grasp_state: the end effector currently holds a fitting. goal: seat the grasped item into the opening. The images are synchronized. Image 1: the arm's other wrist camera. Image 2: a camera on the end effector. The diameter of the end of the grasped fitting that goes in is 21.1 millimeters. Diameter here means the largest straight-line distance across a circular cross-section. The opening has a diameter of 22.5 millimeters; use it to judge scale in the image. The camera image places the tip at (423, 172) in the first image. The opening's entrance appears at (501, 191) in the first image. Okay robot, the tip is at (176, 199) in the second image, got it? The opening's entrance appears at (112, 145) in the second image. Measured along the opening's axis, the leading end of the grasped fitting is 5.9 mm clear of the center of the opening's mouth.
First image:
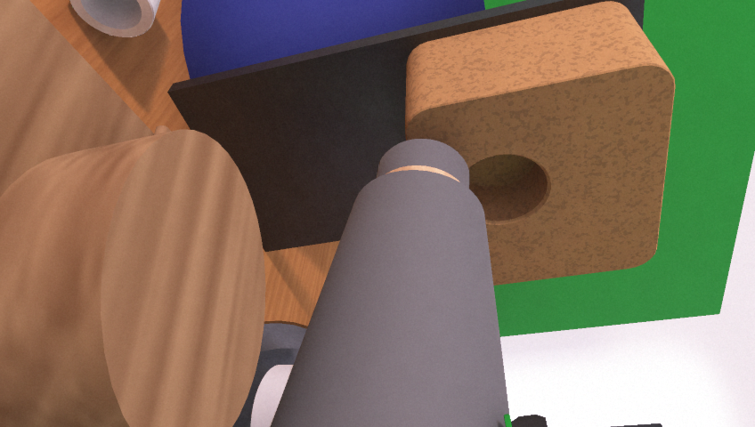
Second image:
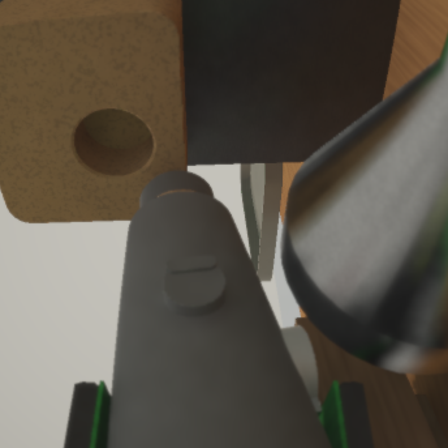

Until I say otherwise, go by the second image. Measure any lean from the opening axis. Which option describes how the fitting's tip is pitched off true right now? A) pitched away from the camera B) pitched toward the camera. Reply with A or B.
A

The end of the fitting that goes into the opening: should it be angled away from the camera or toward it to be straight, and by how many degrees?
Toward the camera, 3°

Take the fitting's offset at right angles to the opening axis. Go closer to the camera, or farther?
Closer.

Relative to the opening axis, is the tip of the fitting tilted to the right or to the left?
left

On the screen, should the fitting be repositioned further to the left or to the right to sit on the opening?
It should be repositioned further to the left.

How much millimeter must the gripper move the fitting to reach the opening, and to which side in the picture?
19.5 mm to the left
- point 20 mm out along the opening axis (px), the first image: (512, 250)
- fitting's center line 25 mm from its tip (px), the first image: (413, 257)
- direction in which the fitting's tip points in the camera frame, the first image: [0.14, -0.72, 0.68]
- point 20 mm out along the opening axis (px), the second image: (103, 191)
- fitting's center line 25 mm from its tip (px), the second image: (185, 263)
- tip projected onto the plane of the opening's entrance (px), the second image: (176, 186)
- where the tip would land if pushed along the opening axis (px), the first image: (423, 156)

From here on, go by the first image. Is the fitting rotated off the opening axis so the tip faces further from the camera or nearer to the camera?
nearer

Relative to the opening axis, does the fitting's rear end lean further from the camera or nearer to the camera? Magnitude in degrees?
further, 2°
